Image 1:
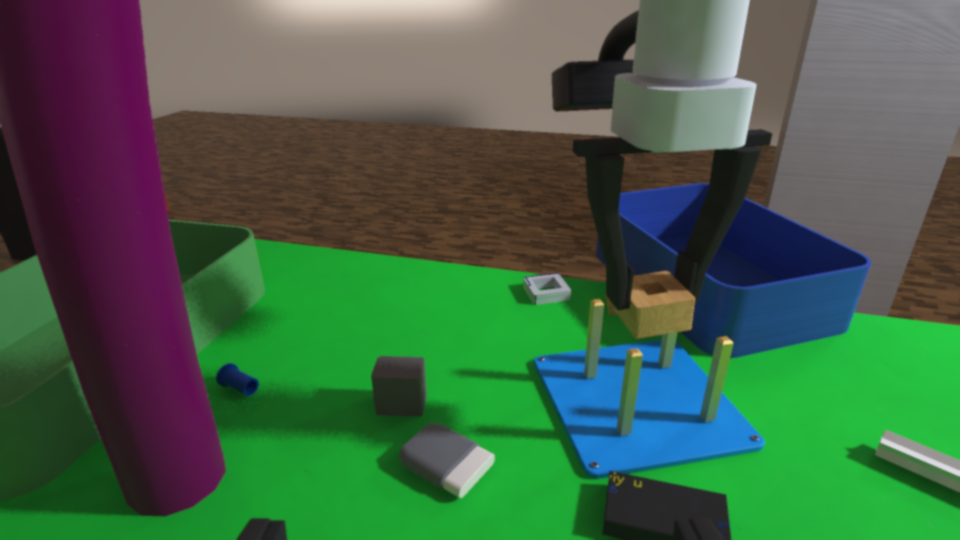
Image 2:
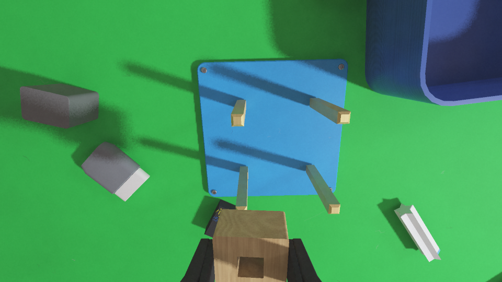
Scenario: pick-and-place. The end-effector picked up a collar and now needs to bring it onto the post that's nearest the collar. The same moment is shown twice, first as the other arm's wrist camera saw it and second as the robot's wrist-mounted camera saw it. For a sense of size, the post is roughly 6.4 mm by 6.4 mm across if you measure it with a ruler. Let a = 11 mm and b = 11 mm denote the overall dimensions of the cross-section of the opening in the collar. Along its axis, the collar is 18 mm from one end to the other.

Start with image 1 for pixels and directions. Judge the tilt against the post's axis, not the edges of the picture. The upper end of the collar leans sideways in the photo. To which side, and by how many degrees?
Left, 3°
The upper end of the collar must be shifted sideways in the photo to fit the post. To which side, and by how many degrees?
Right, 3°
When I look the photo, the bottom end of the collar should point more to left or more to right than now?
left
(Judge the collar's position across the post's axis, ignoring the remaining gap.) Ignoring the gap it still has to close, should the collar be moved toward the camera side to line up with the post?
Yes
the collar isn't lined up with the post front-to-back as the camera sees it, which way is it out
back, away from the camera
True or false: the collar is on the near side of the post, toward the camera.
False
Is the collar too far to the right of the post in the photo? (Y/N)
Y
